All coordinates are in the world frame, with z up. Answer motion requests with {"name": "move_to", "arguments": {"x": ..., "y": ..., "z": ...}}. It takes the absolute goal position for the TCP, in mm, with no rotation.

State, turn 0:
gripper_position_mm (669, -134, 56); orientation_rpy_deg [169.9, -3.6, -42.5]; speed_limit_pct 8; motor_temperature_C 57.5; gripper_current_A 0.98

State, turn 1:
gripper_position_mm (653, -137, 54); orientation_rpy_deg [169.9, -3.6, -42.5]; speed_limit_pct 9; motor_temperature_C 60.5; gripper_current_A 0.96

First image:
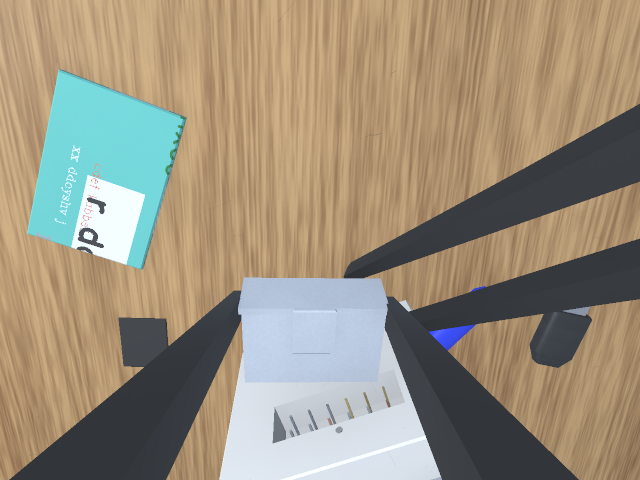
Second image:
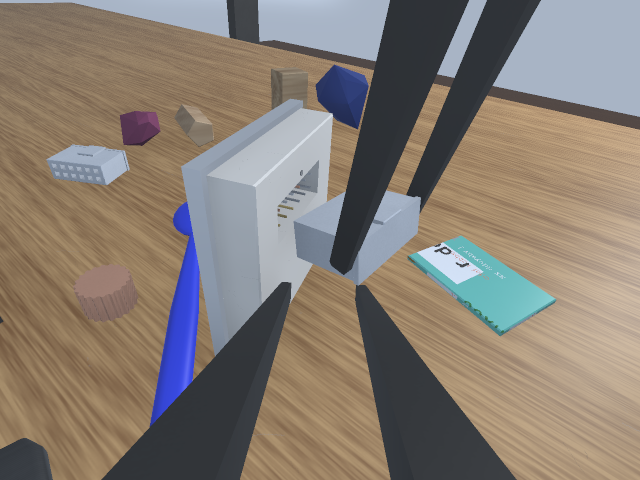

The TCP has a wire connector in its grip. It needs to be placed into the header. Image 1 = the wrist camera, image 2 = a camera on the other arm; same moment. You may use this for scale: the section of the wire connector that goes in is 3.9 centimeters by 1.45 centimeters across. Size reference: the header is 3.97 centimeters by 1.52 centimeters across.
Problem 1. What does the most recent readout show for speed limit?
9%
